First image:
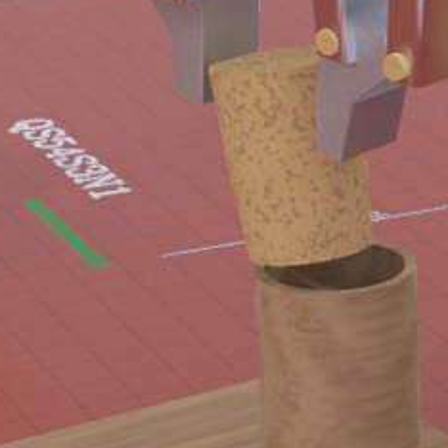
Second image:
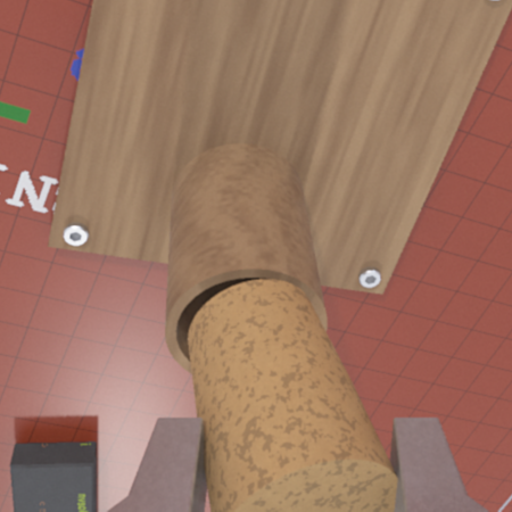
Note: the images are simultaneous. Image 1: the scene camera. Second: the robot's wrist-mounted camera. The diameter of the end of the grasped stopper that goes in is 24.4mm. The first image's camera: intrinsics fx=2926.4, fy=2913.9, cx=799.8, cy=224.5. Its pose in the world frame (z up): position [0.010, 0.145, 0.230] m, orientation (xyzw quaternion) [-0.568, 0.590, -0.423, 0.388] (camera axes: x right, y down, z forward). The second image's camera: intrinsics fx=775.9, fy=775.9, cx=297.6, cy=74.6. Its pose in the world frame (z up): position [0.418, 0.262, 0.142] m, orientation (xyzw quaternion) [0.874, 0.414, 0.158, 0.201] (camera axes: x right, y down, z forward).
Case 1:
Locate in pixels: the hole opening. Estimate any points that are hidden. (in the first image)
(335, 265)
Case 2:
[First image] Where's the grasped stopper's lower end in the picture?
(311, 249)
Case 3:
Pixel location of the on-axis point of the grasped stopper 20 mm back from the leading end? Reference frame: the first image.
(294, 140)
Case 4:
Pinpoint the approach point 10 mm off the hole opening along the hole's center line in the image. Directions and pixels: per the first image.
(333, 213)
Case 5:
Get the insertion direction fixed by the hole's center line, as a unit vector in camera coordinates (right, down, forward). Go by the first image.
[-0.02, 0.94, 0.34]
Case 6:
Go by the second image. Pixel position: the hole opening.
(247, 330)
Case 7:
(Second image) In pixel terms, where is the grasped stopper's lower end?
(251, 327)
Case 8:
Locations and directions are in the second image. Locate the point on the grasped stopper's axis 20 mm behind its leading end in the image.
(282, 428)
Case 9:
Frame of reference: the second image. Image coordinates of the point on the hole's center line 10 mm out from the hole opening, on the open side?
(250, 376)
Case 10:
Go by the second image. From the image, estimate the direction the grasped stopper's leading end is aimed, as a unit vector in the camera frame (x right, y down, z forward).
[-0.28, -0.49, 0.83]
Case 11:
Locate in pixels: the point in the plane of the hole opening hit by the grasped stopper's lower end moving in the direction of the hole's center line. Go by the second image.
(250, 308)
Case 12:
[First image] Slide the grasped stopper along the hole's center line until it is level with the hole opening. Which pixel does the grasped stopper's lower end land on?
(312, 272)
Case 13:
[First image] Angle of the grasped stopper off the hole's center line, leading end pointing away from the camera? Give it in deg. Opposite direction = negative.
-8.1
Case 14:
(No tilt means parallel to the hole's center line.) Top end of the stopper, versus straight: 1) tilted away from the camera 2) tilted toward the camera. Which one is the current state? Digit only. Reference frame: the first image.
1
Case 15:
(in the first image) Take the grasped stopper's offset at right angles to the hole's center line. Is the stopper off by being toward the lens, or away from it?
Toward the lens, 3.3 mm.
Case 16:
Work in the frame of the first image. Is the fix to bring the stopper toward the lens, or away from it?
Away from the lens, 3.3 mm.
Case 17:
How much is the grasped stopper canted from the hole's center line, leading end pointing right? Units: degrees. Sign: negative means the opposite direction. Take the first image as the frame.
6.2
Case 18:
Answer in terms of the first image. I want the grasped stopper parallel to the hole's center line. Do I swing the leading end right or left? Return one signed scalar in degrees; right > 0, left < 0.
-6.2
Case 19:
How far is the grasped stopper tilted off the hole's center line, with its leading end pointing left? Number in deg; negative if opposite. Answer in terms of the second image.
10.1
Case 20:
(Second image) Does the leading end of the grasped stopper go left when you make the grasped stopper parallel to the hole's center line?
No
